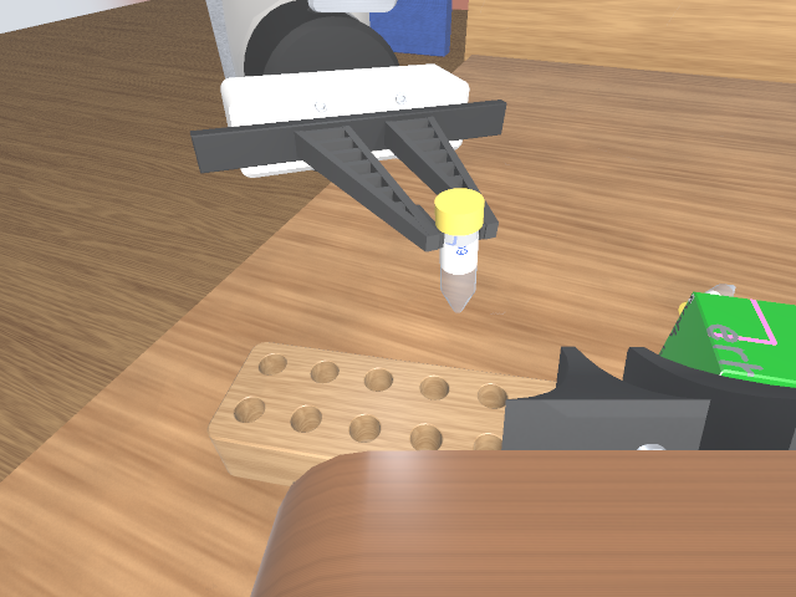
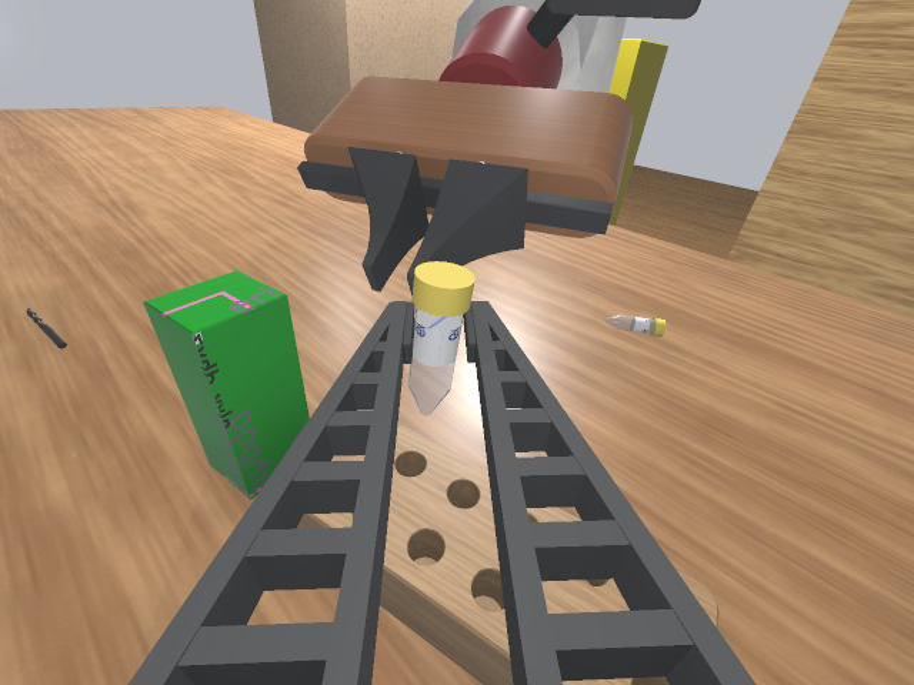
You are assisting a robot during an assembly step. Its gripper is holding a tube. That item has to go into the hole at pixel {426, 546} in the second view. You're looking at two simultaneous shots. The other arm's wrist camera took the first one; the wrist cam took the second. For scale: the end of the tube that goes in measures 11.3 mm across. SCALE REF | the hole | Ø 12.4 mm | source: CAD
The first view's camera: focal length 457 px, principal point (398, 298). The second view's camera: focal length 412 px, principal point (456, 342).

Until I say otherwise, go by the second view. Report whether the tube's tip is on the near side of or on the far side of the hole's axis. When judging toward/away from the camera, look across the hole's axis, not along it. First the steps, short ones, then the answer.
The second view: tip at (425, 412), hole at (426, 546)
The first view: tip at (457, 310), hole at (434, 387)
Let g be the gap along the axis, d the offset away from the second view's camera, and s the offset to the right in the second view
s ≈ -2.1 mm
In the second view it looks 33.5 mm out along the axis: 0.48 g + 0.88 d + 0.01 s = 33.5
In the first view it looks 26.2 mm out along the axis: 0.61 g - 0.7 d - 0.37 s = 26.2
Solving: g = 52.5 mm, d = 9.4 mm
So: Far side
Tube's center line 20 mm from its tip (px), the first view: (458, 264)
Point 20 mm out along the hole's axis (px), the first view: (436, 356)
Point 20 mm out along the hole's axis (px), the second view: (428, 511)
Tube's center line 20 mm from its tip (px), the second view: (433, 355)
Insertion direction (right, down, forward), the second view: [-0.07, 0.82, 0.57]
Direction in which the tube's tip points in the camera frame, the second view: [-0.14, 0.82, 0.56]
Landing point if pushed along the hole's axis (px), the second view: (421, 520)
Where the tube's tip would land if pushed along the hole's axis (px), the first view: (448, 402)
